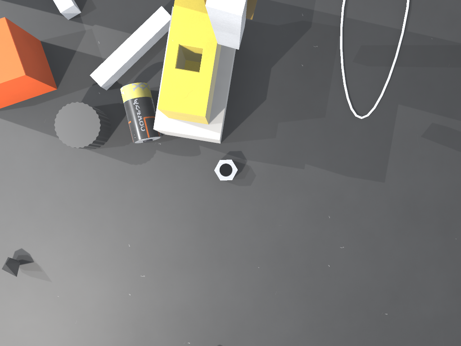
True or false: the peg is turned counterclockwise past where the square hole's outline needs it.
False
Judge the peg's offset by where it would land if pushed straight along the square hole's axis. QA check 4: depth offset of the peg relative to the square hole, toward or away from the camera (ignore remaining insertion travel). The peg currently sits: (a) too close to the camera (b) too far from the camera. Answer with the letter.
b
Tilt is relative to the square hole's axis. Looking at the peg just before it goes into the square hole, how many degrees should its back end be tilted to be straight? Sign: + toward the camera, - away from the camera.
-12°
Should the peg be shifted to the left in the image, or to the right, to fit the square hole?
It should be shifted to the left.
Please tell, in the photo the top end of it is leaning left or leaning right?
left
